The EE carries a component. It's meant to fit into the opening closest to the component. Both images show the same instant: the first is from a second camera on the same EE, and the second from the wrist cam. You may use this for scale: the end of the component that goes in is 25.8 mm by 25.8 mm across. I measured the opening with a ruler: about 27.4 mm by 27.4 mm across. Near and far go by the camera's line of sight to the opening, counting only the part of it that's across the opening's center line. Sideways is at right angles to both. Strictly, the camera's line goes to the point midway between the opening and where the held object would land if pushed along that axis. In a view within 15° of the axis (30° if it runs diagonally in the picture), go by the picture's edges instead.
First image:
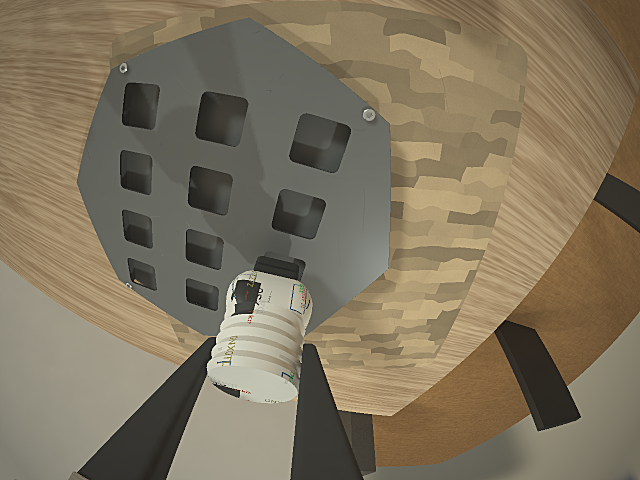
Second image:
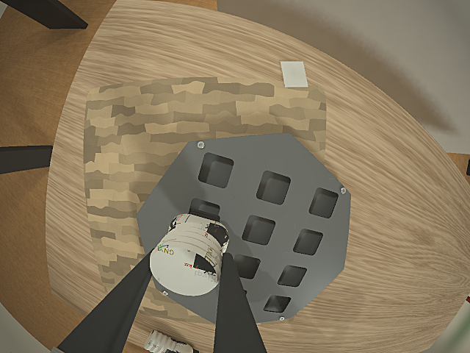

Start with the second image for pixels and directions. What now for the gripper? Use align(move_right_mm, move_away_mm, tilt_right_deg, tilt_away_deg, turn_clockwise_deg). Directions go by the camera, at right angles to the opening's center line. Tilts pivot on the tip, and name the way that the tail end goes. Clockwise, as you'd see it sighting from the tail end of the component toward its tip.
align(-3.9, -4.7, 1, 0, 2)
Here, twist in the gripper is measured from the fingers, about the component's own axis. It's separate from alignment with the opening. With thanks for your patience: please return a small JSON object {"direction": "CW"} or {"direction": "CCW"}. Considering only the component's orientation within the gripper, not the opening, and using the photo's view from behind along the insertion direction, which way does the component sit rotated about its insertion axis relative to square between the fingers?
{"direction": "CW"}
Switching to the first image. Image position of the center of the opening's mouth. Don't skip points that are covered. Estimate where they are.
[281, 272]
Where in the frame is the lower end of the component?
[275, 275]
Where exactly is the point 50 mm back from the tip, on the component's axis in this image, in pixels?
[261, 339]
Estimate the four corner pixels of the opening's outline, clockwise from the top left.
[265, 250], [307, 261], [296, 291], [258, 281]
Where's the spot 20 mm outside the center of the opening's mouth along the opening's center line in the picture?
[277, 292]
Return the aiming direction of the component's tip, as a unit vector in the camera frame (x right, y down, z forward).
[0.02, -0.52, 0.85]
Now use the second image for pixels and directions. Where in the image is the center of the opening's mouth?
[203, 214]
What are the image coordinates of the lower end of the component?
[203, 224]
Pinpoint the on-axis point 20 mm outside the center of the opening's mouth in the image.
[199, 222]
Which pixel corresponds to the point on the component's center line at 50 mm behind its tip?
[192, 251]
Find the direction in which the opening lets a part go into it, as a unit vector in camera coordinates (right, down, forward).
[0.00, -0.13, 0.99]
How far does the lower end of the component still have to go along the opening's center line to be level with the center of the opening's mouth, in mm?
11.0 mm
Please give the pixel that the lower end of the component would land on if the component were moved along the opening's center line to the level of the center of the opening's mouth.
[205, 220]
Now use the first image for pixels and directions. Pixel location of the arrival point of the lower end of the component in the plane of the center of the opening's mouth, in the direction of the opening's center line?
[278, 264]
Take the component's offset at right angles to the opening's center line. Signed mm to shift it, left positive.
-3.3 mm
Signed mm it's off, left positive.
3.3 mm
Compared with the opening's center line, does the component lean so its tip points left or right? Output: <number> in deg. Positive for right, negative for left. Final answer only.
-1.1
